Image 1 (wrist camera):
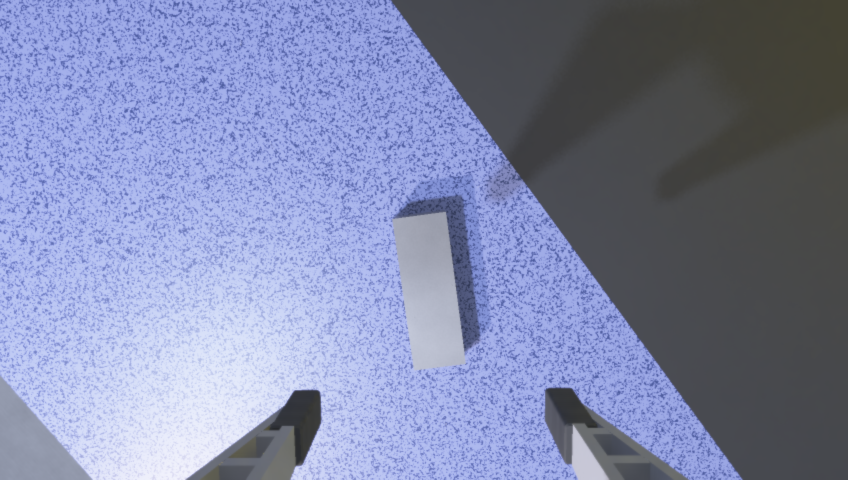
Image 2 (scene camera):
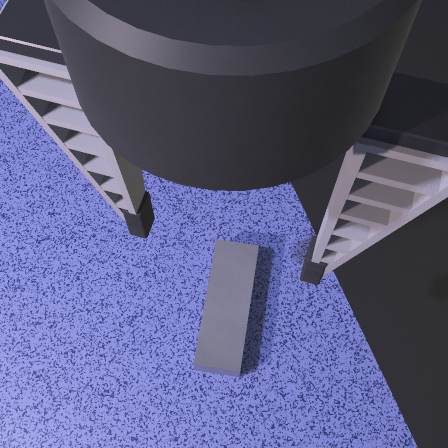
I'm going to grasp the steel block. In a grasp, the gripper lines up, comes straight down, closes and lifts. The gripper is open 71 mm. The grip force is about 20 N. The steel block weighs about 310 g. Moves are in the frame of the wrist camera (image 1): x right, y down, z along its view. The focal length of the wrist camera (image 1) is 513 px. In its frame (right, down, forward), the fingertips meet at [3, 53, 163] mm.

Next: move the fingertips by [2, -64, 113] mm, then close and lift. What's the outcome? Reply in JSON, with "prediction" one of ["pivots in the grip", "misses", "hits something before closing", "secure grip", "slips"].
{"prediction": "secure grip"}

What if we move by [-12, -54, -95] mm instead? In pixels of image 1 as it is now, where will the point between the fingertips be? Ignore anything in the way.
[356, 229]

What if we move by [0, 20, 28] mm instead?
[431, 436]

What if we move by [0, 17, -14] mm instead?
[433, 479]

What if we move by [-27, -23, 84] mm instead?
[374, 302]

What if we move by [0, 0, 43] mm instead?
[430, 371]

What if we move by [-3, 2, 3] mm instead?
[422, 408]

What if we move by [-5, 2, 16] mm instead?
[418, 397]
